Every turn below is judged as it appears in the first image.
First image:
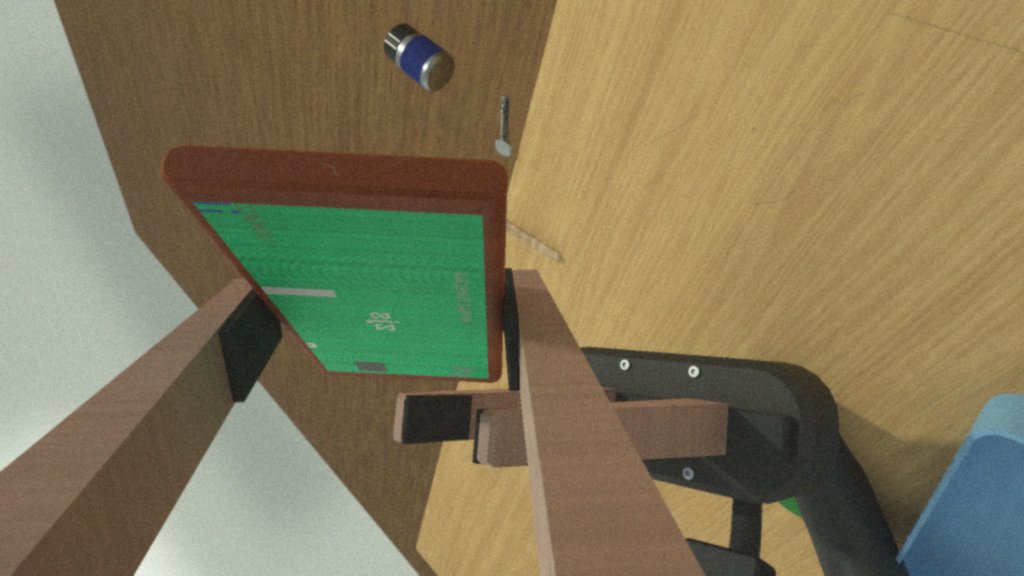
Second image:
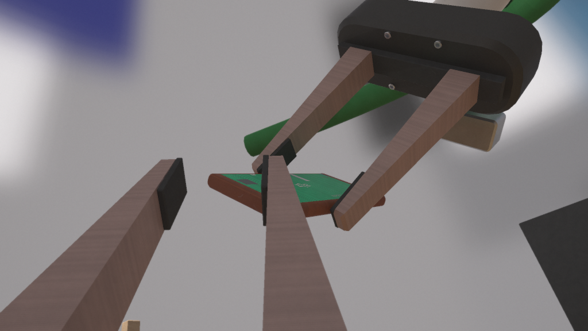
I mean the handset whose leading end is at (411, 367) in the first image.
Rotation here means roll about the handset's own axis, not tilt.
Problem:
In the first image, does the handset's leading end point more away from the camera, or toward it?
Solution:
away
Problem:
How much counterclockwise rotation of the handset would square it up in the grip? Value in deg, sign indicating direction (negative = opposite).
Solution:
5.2
